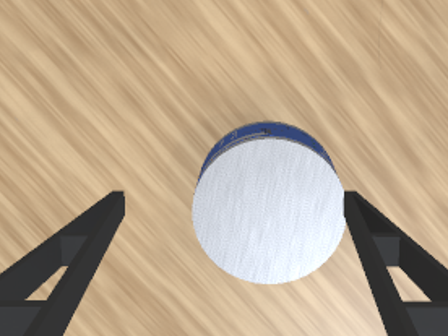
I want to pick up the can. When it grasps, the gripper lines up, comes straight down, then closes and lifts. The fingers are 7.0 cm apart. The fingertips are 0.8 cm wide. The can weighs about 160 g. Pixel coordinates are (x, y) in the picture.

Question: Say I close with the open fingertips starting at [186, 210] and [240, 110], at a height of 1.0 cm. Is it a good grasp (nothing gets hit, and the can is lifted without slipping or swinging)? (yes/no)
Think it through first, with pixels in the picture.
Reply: Way in: clear.
The fingers overlap it by 2.5 cm from their tips.
They meet a corner or a slope.
That's too steep for friction to hold.
Answer: no
